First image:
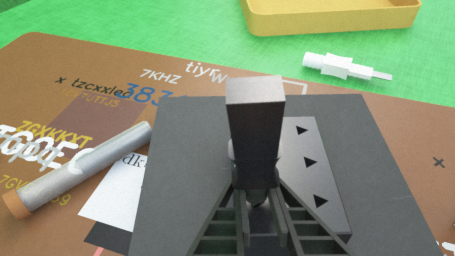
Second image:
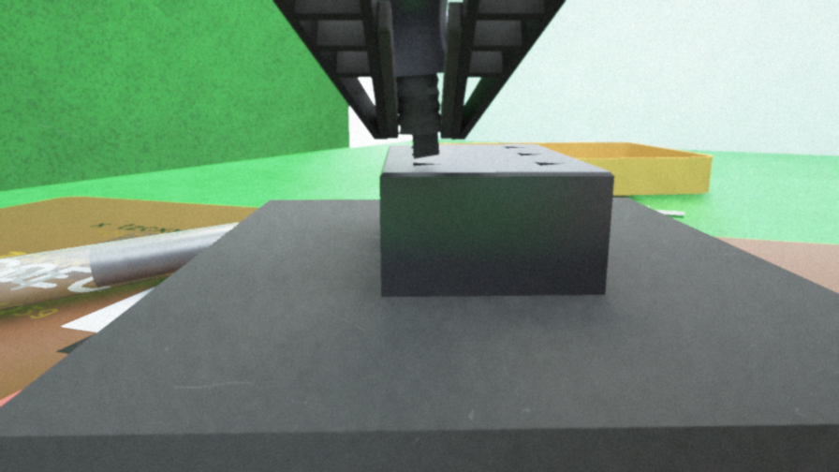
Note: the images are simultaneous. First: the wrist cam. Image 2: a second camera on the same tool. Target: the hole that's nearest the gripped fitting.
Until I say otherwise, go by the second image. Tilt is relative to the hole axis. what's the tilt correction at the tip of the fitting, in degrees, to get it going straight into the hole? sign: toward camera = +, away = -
+3°
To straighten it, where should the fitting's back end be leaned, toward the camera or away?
It should be leaned away from the camera.
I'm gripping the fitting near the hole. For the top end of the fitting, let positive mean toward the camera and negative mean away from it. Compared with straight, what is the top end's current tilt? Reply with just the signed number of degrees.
3
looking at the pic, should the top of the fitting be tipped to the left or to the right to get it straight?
right
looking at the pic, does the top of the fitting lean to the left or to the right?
left
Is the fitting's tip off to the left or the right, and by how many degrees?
The right, 4°
